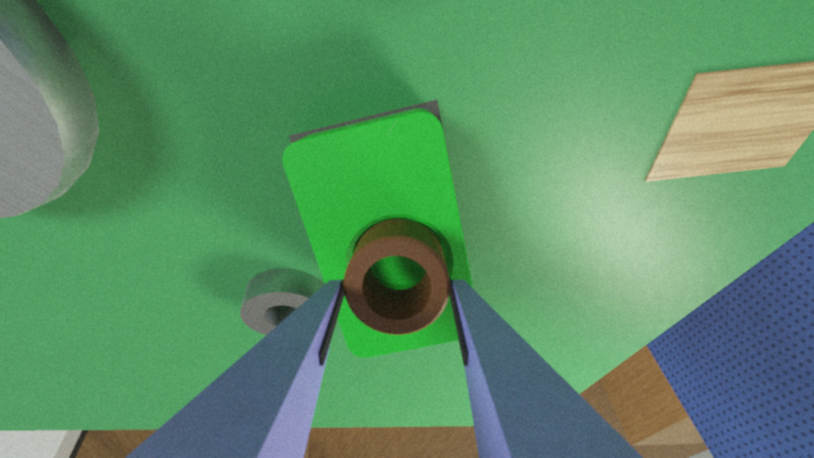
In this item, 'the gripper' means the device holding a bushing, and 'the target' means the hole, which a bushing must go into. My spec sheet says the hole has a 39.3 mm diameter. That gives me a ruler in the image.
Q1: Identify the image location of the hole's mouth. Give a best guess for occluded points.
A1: (399, 265)
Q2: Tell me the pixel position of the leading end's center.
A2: (399, 262)
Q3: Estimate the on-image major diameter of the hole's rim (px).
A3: 98 px
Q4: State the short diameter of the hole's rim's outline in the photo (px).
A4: 88 px
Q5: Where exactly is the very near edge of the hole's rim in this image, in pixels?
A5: (401, 219)
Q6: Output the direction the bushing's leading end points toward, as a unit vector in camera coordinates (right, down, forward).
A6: [0.01, -0.26, 0.97]
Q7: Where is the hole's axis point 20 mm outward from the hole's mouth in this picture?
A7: (398, 291)
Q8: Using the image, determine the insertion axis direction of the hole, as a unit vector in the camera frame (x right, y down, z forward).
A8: [0.00, -0.36, 0.93]
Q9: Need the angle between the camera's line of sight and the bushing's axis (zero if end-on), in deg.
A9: 20 degrees
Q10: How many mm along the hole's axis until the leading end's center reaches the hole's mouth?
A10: 2.1 mm
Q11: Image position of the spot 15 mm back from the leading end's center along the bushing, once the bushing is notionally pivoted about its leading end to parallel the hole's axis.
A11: (398, 281)
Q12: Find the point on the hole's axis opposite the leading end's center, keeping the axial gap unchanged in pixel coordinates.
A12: (399, 267)
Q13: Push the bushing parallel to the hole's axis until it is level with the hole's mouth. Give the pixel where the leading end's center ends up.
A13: (399, 260)
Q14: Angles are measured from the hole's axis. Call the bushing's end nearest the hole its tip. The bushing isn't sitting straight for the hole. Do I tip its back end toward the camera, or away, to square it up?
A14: Away
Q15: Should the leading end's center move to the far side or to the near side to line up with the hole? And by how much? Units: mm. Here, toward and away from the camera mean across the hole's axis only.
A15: Far side, 2.2 mm
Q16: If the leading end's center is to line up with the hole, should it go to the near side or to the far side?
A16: Far side
